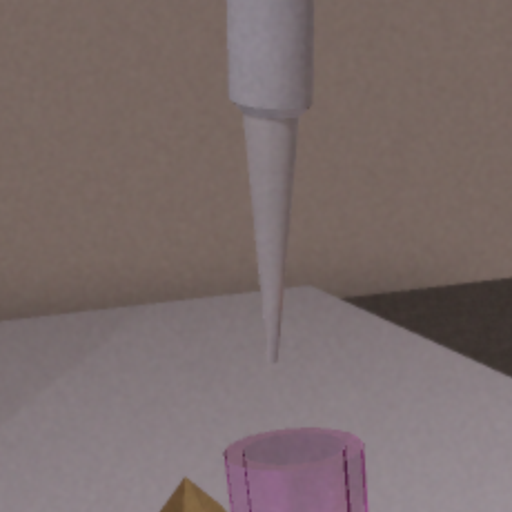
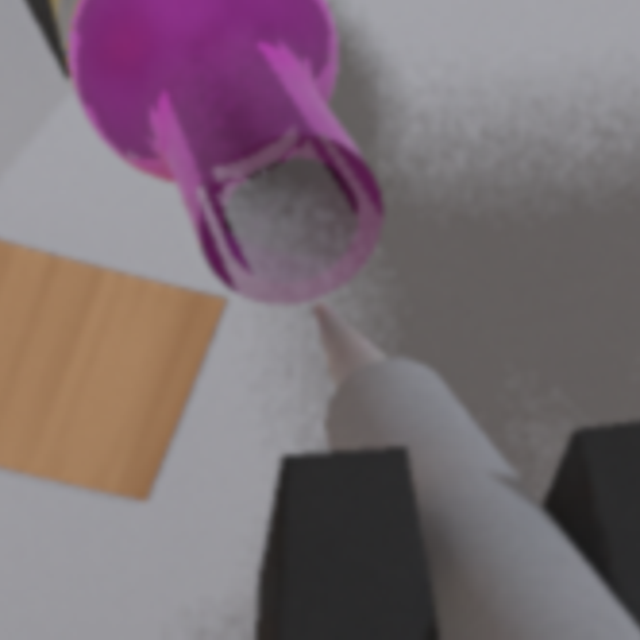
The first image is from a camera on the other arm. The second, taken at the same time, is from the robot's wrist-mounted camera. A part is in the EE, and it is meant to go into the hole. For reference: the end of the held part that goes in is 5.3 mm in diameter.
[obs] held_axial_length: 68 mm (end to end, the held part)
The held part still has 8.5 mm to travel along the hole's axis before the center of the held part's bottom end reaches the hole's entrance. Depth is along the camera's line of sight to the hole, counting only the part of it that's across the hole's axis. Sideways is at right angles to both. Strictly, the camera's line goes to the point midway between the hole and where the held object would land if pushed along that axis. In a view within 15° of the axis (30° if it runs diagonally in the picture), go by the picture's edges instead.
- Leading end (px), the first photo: [272, 361]
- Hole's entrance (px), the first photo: [294, 448]
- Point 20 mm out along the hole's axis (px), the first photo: [275, 253]
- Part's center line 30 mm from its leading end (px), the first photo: [270, 52]
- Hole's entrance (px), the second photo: [291, 221]
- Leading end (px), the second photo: [320, 309]
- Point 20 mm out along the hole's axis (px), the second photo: [350, 330]
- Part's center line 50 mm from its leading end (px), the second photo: [488, 575]
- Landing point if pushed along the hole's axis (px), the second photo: [298, 264]
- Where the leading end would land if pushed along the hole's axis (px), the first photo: [280, 439]
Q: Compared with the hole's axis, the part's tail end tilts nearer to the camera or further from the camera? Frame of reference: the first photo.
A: Nearer
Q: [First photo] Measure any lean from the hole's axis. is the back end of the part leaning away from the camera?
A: no
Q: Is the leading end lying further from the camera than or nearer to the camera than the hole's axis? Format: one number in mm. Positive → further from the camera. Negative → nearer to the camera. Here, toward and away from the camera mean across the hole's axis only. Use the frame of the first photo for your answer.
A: 3.6
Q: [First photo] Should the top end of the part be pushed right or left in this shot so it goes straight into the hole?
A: Left.
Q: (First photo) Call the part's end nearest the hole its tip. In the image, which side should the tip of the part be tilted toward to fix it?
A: Right
